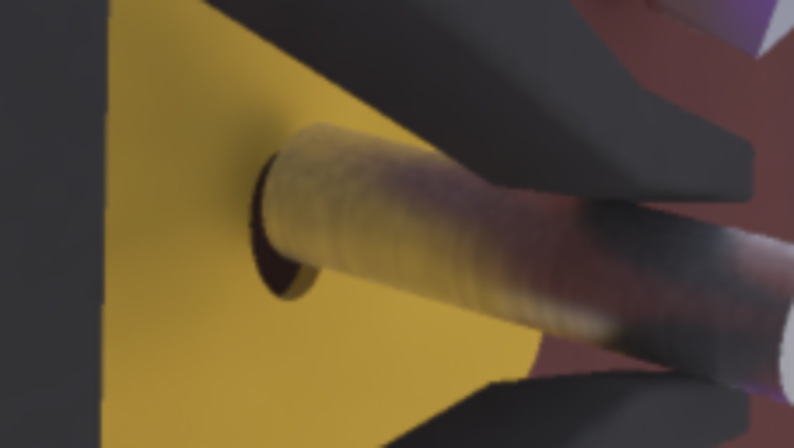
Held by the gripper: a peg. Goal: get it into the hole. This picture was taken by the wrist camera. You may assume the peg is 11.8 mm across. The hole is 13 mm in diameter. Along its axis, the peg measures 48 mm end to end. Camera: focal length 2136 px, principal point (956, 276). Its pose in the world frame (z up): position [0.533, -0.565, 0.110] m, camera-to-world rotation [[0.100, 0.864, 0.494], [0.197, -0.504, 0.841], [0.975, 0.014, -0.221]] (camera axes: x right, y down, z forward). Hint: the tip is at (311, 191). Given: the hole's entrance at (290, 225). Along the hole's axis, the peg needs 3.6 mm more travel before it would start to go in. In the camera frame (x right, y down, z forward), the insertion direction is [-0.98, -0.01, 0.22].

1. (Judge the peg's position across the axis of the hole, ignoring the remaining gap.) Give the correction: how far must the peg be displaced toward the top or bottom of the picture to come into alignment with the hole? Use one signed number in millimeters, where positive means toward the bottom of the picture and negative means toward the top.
+2.8 mm

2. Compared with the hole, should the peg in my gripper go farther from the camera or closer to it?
It should go farther from the camera.

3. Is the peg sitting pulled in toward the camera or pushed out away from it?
Pulled in toward the camera, 2.9 mm.

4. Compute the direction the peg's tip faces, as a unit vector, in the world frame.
[-0.12, 0.24, -0.96]

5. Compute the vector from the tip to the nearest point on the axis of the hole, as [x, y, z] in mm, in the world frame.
[3.9, 1.2, 0.0]

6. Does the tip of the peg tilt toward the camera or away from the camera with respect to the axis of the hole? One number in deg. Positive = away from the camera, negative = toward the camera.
9

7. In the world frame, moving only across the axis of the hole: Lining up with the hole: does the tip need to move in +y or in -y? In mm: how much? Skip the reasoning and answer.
+y, 1.2 mm

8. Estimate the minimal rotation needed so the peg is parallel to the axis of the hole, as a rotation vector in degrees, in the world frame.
[-14, -7, 0]

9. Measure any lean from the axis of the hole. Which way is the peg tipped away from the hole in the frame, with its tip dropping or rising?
rising
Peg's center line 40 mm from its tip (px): (726, 305)
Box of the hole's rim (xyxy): [249, 149, 328, 300]
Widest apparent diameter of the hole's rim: 152 px
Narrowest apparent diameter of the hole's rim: 79 px
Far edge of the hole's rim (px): (329, 224)
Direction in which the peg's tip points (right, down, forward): [-0.91, -0.23, 0.35]
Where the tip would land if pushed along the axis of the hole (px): (272, 191)
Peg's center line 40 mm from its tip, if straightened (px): (767, 194)
